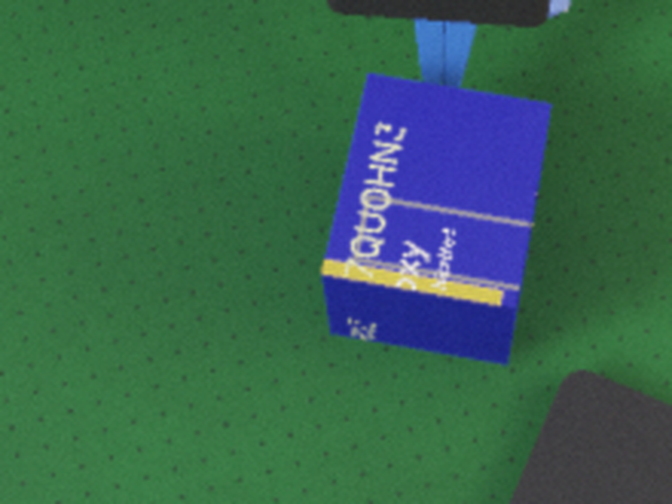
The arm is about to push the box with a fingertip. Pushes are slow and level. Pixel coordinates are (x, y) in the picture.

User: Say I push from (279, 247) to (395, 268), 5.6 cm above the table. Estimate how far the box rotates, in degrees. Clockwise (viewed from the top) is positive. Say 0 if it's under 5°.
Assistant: -22
